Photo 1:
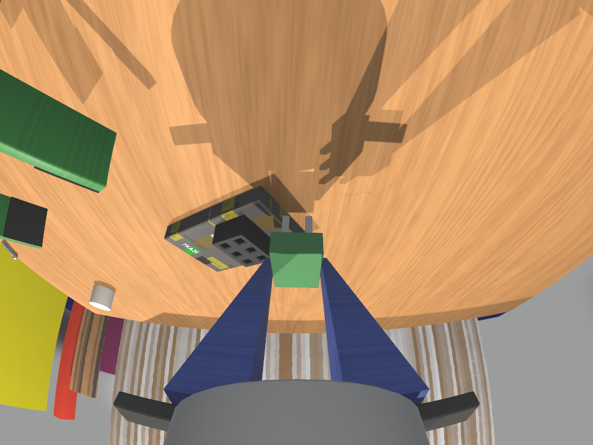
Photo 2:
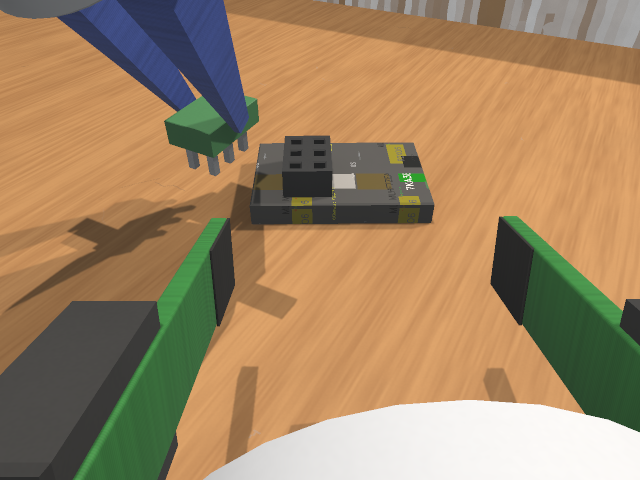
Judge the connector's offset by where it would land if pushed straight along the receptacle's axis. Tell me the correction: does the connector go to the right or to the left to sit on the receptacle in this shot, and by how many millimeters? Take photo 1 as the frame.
To the left, 31.8 millimeters
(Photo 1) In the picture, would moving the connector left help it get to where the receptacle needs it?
Yes
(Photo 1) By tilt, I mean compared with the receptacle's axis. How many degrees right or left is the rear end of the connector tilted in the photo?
2° left.
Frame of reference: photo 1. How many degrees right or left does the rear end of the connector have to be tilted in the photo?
2° right.
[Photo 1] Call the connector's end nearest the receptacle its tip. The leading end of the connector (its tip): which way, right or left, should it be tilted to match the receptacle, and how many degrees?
Left, 2°
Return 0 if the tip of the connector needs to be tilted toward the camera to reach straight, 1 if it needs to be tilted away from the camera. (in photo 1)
0
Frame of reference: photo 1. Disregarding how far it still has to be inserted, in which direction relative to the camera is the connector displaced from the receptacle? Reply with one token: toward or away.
toward
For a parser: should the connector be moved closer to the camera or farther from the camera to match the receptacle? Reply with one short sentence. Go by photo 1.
It should be moved farther from the camera.
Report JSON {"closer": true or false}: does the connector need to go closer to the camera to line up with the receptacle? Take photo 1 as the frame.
{"closer": false}
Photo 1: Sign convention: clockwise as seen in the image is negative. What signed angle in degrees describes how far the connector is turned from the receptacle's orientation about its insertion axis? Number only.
-28
